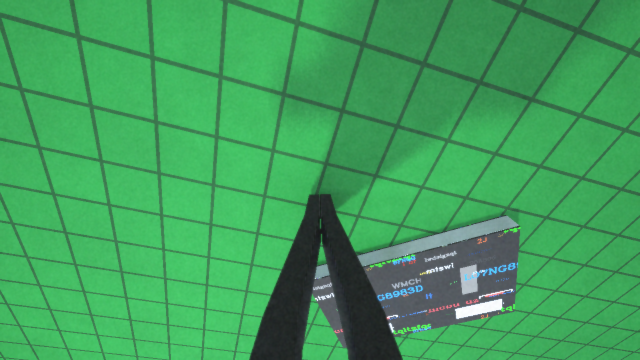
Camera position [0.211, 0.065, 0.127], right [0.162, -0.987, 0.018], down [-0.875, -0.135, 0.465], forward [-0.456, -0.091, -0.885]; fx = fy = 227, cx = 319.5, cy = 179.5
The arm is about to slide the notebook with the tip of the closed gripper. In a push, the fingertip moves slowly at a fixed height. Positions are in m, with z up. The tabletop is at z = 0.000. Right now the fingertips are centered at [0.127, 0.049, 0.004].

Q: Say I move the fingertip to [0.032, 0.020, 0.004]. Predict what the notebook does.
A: It slides, and turns counterclockwise by about 30° (seen from above).
